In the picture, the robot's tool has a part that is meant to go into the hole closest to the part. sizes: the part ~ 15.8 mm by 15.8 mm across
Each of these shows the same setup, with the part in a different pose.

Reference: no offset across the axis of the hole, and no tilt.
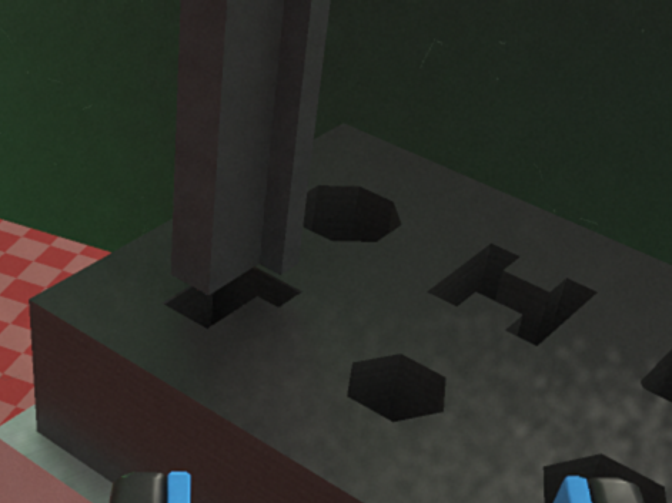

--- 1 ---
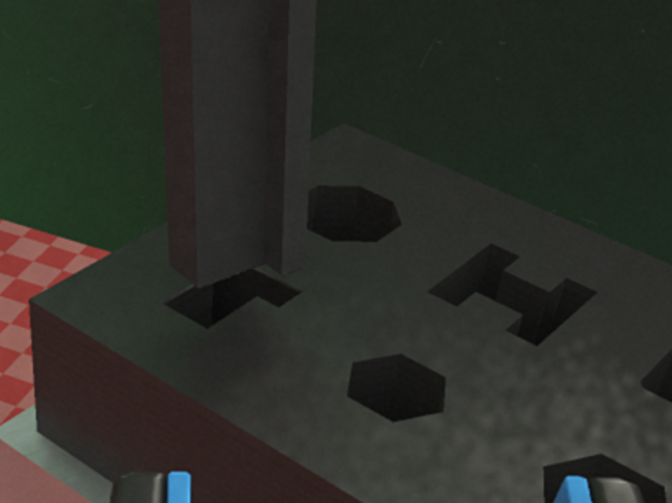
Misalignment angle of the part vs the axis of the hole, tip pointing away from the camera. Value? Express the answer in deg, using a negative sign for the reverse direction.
-2.8
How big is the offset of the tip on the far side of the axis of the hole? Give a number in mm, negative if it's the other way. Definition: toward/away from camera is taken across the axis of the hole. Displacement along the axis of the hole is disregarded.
-4.0
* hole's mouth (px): (222, 291)
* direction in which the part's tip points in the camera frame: [0.01, 0.78, 0.63]

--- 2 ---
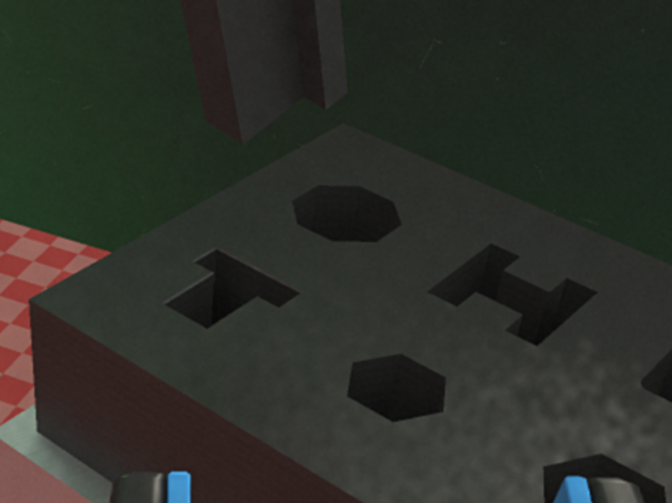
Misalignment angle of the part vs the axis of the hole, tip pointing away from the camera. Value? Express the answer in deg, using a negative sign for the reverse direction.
15.1
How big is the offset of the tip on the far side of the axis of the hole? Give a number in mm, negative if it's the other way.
2.9
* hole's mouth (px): (222, 291)
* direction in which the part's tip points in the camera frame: [0.15, 0.55, 0.82]

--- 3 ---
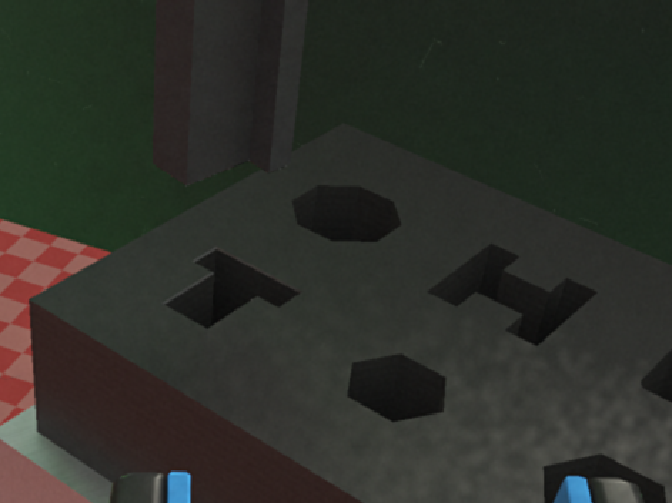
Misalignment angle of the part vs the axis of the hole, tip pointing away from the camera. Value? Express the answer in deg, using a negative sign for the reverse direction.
0.0
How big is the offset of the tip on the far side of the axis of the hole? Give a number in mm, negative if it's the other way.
2.3
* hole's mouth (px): (222, 291)
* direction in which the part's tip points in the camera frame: [-0.06, 0.74, 0.67]

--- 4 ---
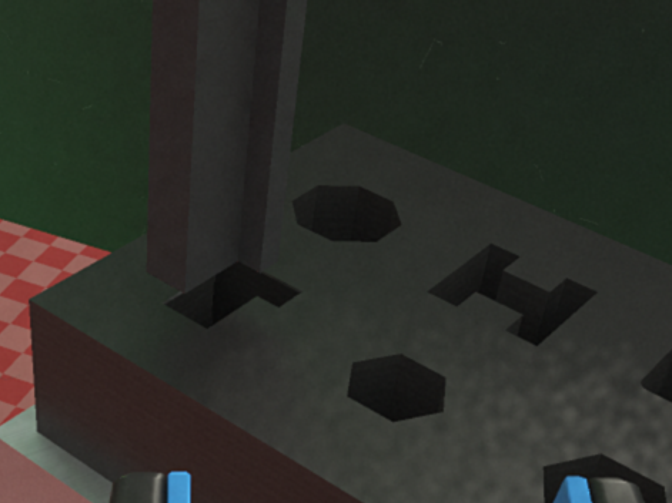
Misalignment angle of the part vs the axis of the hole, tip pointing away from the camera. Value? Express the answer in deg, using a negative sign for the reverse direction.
0.2
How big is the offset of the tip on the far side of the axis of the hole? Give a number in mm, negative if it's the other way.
-3.8
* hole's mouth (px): (222, 291)
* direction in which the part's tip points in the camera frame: [-0.06, 0.74, 0.67]

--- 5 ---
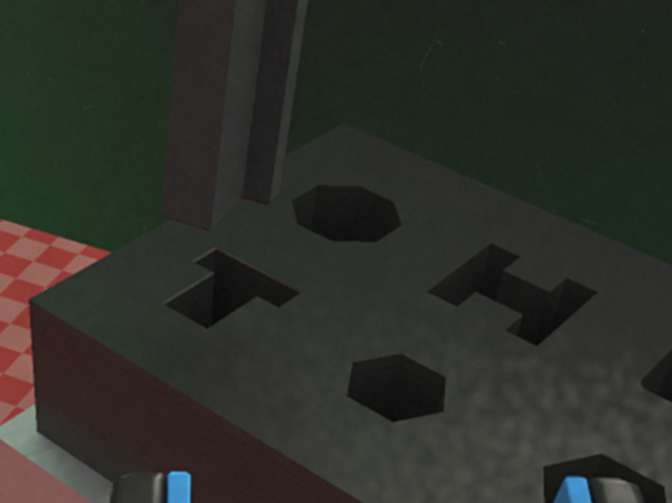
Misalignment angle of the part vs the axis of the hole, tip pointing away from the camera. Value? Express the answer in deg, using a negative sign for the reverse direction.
-3.7
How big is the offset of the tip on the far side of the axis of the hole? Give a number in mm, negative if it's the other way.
-1.9
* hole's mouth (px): (222, 291)
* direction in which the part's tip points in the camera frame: [-0.10, 0.78, 0.62]

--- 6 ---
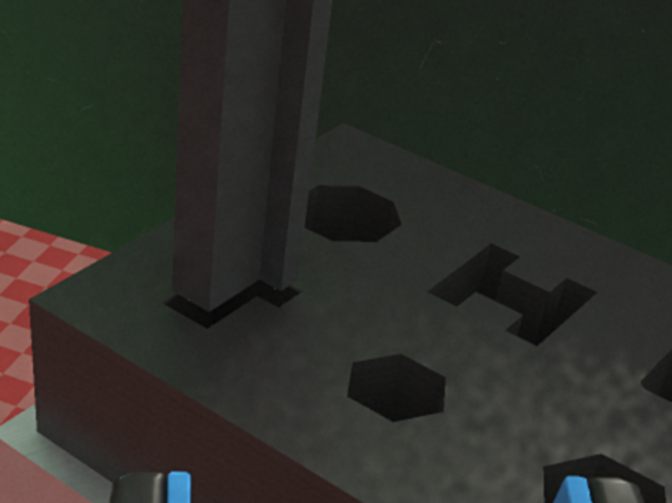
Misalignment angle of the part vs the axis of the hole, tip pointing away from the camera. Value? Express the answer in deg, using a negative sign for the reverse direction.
0.1
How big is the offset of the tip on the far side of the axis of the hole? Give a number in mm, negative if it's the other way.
0.0
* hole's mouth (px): (222, 291)
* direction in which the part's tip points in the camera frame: [-0.06, 0.74, 0.67]

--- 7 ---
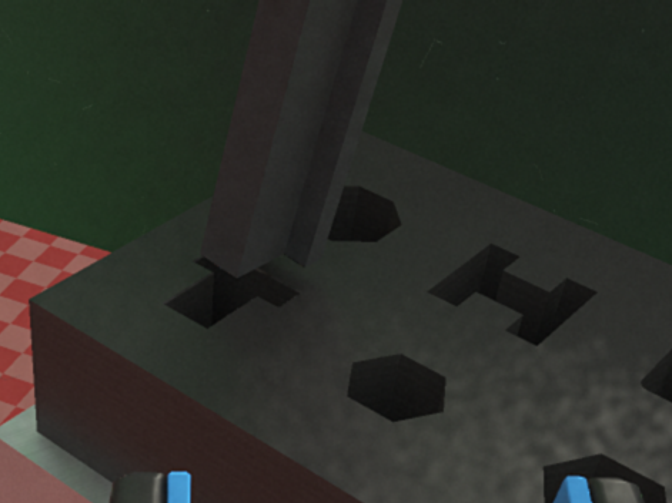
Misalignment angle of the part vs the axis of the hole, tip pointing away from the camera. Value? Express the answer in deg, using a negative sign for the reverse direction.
-0.6
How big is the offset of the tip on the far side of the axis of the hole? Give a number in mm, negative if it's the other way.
5.0
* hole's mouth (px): (222, 291)
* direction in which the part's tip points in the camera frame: [-0.20, 0.73, 0.65]
